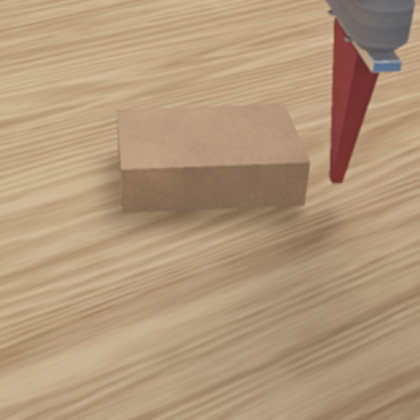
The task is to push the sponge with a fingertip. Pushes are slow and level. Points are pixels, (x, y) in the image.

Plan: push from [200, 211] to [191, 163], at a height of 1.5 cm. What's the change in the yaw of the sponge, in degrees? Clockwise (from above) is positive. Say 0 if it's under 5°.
11
